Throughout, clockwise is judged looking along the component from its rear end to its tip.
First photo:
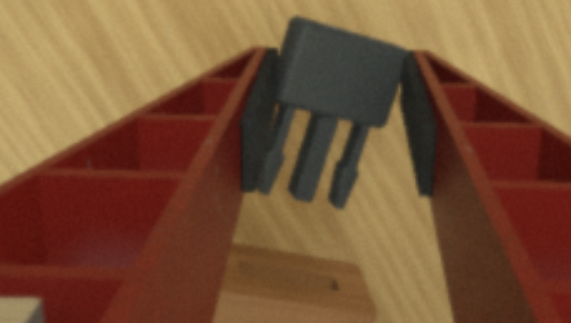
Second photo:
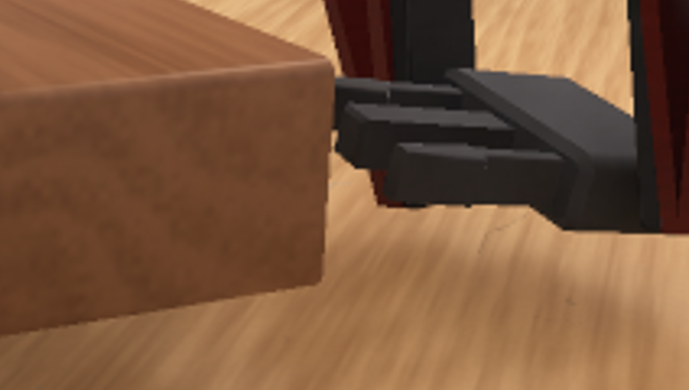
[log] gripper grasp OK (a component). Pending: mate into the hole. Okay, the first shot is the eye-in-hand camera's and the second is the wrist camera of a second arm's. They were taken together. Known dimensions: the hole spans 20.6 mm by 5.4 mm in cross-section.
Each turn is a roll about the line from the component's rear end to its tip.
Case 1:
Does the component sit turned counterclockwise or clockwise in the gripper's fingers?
counterclockwise

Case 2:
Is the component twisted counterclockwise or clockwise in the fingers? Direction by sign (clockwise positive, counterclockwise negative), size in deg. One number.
-22
